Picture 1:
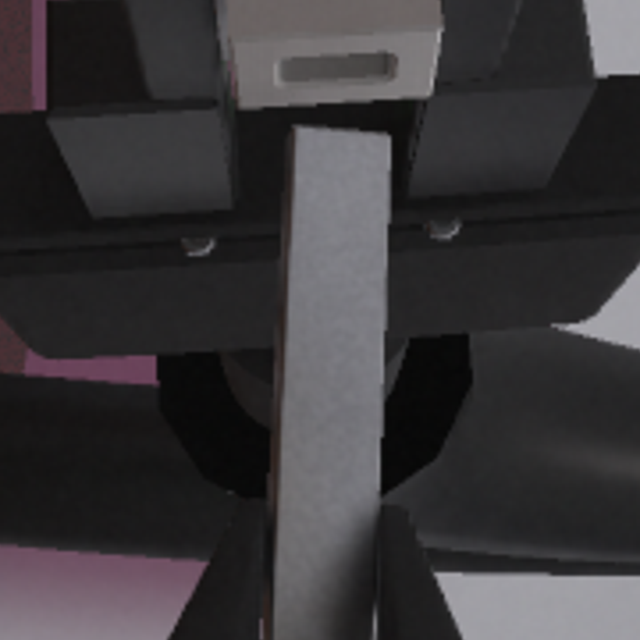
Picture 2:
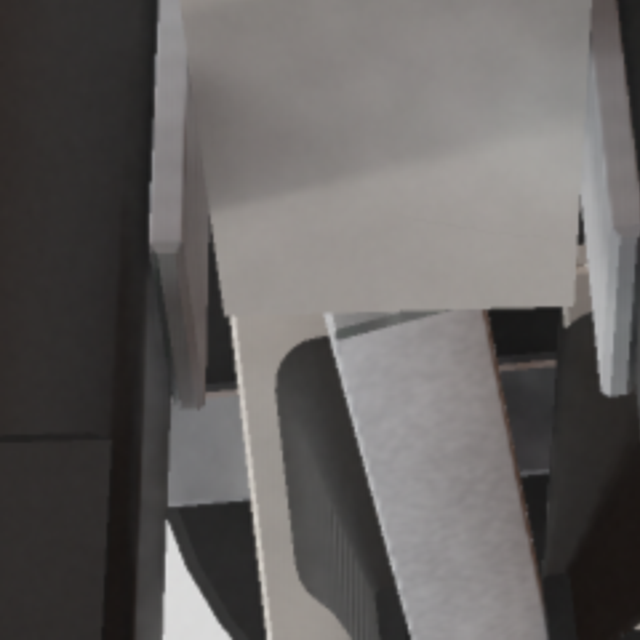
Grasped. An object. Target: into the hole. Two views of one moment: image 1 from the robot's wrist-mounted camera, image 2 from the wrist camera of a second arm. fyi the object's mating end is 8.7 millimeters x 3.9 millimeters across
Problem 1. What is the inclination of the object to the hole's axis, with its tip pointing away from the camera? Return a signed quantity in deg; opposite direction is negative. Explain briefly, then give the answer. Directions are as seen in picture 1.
If it were straight, the object would be seen about 65° from end-on
It's seen about 72° from end-on
Its tail end leans 72 - 65 = 7° away from the camera, so its tip points toward the camera
Final answer: -7
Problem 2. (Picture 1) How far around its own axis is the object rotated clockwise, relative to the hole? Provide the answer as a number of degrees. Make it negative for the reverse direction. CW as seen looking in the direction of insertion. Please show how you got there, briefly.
Across its tip, its midline runs from [294, 129] to [382, 138]
Matched to the hole, that would run from [294, 132] to [383, 136]
So it's rolled about 12° clockwise
Final answer: 12
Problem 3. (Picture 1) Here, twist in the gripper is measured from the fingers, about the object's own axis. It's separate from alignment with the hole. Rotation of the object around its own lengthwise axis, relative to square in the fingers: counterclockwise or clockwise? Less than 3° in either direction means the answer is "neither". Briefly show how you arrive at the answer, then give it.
Across its tip, its midline runs from [294, 129] to [382, 138]
Square in the fingers, that would run from [294, 132] to [383, 136]
So it's rolled about 12° clockwise
Final answer: Clockwise
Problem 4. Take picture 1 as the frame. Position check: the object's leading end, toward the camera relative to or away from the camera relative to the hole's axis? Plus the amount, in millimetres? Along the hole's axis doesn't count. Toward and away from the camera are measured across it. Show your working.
Picture 1: tip at [338, 134], hole at [335, 71]
Picture 2: tip at [399, 289], hole at [395, 207]
Let g be the gap along the axis, d the offset away from picture 1's camera, and s the offset to the right in picture 1
s ≈ -0.2 mm
In picture 1 it looks 5.5 mm out along the axis: 0.89 g + 0.46 d = 5.5
In picture 2 it looks 4.5 mm out along the axis: 0.54 g + 0.84 d - 0.05 s = 4.5
Solving: g = 5.1 mm, d = 2.1 mm
Final answer: 2.1 mm away
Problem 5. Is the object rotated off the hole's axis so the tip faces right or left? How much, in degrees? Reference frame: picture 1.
7° right
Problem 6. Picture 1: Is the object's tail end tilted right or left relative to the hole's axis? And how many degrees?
7° left
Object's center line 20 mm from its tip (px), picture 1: [328, 360]
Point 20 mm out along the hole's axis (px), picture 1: [354, 286]
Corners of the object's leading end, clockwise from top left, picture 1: [298, 123], [386, 133], [378, 143], [291, 134]
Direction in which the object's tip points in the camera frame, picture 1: [0.03, -0.95, 0.31]
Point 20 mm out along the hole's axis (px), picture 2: [402, 390]
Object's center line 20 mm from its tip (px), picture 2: [447, 493]
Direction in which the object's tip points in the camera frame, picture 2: [-0.18, -0.71, -0.68]
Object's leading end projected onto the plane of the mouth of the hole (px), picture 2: [397, 239]
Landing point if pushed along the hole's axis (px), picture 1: [334, 81]
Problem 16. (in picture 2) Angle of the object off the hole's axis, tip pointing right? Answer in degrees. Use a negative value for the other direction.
-7
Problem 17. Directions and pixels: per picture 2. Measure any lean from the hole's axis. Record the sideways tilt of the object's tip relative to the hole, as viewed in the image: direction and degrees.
Left, 7°
